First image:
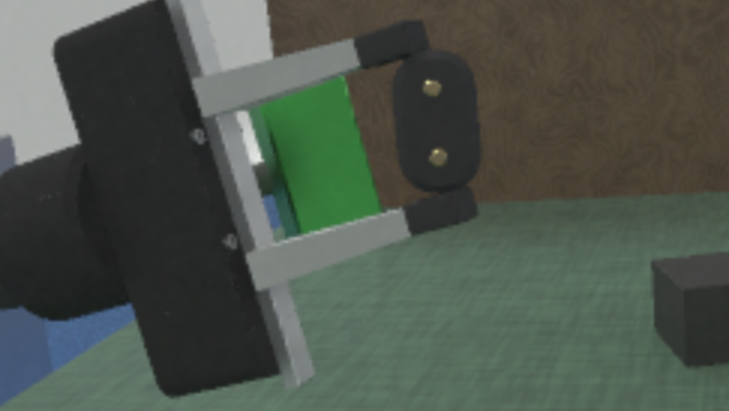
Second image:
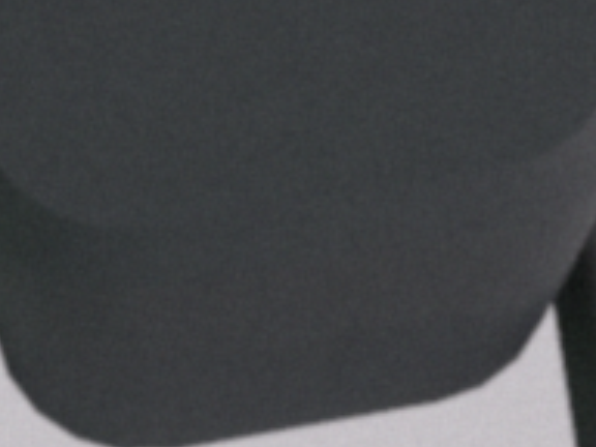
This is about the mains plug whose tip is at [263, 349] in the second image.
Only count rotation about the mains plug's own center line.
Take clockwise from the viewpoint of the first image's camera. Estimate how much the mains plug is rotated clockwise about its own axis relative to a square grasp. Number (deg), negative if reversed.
11
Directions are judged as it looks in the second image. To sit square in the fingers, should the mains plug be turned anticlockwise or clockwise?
Clockwise
